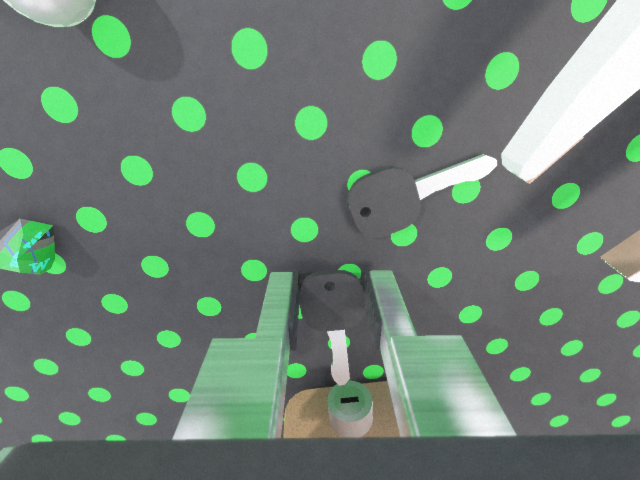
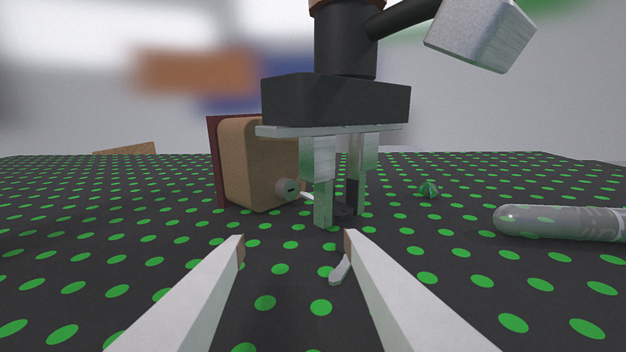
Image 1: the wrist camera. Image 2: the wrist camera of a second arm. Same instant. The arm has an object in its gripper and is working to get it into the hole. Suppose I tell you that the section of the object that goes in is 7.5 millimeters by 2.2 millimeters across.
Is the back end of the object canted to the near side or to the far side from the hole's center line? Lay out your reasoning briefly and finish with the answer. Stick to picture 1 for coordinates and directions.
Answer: Tip at (341, 383)
50 mm back along its center line: (329, 276)
If it were straight, that would be at (332, 287)
The difference has a component of 11.9 px to the far side
At about 1.66 px/mm, that's 11.9 / 1.66 = 7.2 mm
Its back end leans asin(7.2 / 50) = 8° that way, so its tip points to the near side
Final answer: far side
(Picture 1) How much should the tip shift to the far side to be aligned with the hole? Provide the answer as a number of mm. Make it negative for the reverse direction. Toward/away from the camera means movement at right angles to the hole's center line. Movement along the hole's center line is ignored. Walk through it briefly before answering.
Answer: Picture 1: tip at (341, 383), hole at (349, 400)
Picture 2: tip at (300, 192), hole at (291, 190)
Let g be the gap along the axis, d the offset away from picture 1's camera, and s the offset to the right in picture 1
s ≈ -2.8 mm
In picture 1 it looks 6.4 mm out along the axis: 0.57 g + 0.82 d + 0.01 s = 6.4
In picture 2 it looks 0.1 mm across the axis (down is positive): 0.91 d + 0.4 s = 0.1
Solving: g = 9.3 mm, d = 1.3 mm
Final answer: -1.3
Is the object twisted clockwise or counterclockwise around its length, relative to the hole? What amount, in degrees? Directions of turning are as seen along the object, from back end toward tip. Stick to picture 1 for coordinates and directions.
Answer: 2° clockwise
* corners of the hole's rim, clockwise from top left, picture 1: (340, 398), (358, 396), (359, 401), (340, 403)
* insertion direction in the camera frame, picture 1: [0.10, 0.88, 0.46]
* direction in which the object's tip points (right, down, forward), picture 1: [0.12, 0.94, 0.33]
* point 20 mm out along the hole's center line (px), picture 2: (307, 194)
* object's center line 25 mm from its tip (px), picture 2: (322, 202)
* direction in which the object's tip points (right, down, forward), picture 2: [-0.73, -0.29, 0.62]
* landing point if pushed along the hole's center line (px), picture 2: (293, 190)
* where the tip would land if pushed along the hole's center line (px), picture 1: (342, 397)
